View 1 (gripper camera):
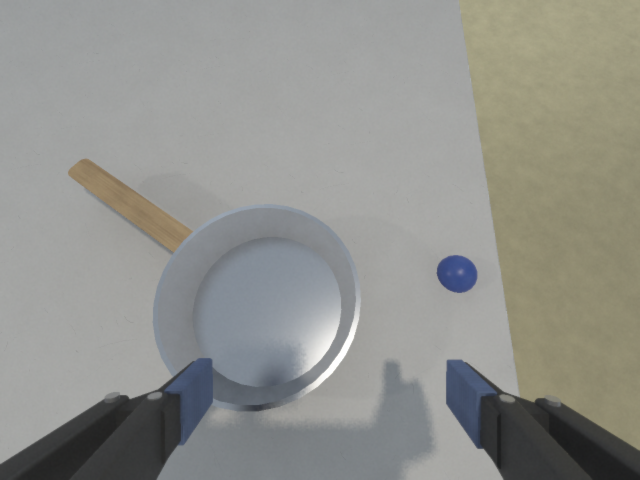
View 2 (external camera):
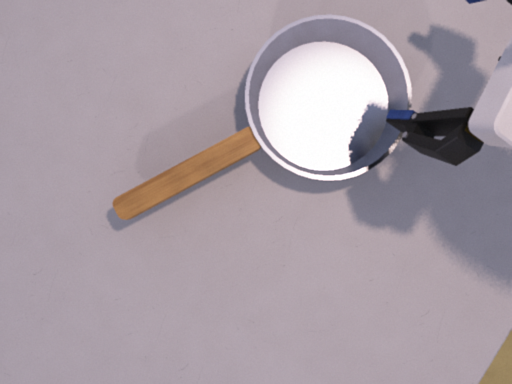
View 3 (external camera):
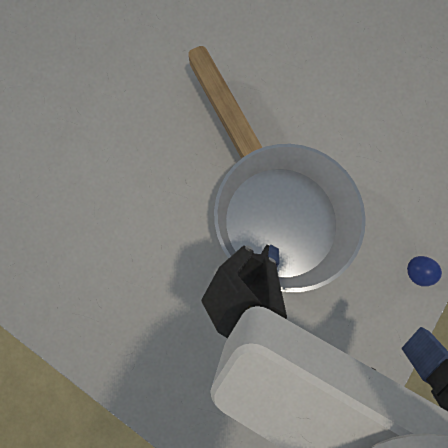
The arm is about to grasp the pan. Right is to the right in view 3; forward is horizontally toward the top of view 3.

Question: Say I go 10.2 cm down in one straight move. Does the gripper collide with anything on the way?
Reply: Yes.
